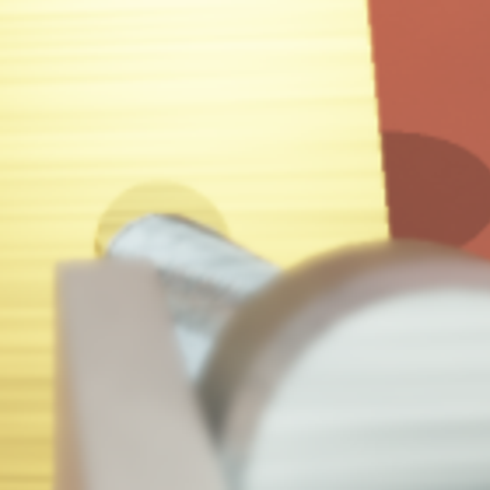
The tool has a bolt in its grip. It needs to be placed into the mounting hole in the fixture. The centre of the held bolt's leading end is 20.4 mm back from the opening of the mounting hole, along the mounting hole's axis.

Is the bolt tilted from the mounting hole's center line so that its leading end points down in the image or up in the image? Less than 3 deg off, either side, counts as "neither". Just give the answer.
neither

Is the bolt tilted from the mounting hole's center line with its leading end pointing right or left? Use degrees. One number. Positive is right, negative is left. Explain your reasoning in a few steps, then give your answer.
Leading end at (167, 285)
50 mm back along its center line: (395, 464)
If it were straight, that would be at (149, 446)
The difference has a component of 246.7 px right
At about 23.95 px/mm, that's 246.7 / 23.95 = 10.3 mm
Its tail end leans asin(10.3 / 50) = 12° that way, so its leading end points left
Final answer: -12

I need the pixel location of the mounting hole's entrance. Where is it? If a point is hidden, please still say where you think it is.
(163, 250)

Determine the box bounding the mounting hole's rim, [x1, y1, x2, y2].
[95, 180, 233, 321]

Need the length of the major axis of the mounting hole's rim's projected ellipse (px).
145

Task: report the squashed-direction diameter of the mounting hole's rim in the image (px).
135

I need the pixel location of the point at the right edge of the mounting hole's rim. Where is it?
(233, 252)

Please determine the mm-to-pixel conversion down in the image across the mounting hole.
13.2

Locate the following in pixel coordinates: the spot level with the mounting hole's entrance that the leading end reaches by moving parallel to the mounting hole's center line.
(172, 249)

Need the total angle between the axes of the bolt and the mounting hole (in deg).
12
